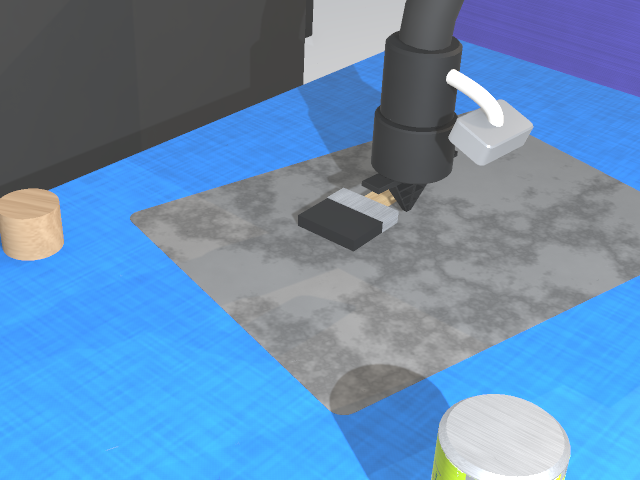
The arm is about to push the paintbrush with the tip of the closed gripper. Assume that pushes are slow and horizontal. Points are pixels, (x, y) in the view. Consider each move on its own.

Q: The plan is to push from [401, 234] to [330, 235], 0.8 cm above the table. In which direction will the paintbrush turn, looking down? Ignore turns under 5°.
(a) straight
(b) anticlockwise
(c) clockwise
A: c

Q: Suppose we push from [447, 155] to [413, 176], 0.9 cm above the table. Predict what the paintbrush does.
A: It slides along with almost no turn.

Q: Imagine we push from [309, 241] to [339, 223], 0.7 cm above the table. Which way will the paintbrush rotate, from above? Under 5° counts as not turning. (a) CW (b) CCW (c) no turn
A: c
